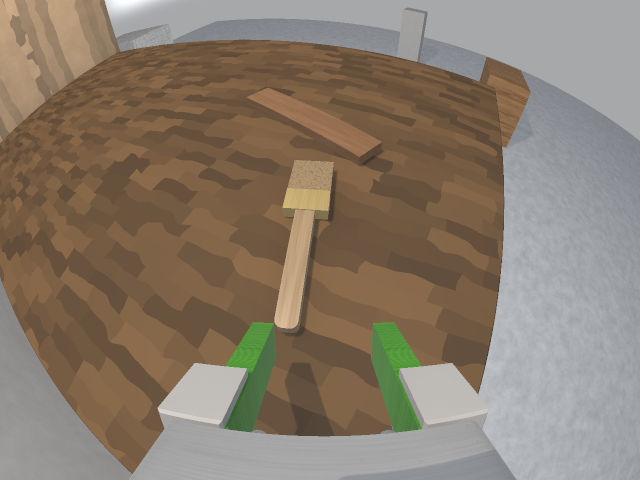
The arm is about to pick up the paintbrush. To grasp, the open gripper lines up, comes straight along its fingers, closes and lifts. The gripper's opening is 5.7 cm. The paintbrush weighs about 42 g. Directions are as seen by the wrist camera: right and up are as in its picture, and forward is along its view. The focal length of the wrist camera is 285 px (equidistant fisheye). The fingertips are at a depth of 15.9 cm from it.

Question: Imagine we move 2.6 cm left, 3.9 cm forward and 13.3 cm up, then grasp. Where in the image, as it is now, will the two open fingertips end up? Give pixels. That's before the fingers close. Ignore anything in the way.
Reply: (249, 140) and (326, 137)

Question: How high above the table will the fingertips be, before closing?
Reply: 9.1 cm

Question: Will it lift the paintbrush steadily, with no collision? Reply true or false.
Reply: false

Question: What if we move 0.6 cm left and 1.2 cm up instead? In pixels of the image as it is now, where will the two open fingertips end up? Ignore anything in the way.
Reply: (263, 321) and (361, 322)

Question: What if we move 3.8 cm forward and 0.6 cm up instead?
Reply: (282, 315) and (362, 315)

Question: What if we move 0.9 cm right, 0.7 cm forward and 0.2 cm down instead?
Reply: (292, 340) and (384, 339)

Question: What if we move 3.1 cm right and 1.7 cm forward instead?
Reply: (326, 332) and (412, 329)

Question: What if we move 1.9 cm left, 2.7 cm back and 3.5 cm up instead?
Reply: (226, 289) and (343, 291)

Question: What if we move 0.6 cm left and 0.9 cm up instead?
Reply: (263, 326) and (361, 327)

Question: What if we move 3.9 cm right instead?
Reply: (341, 341) and (433, 336)
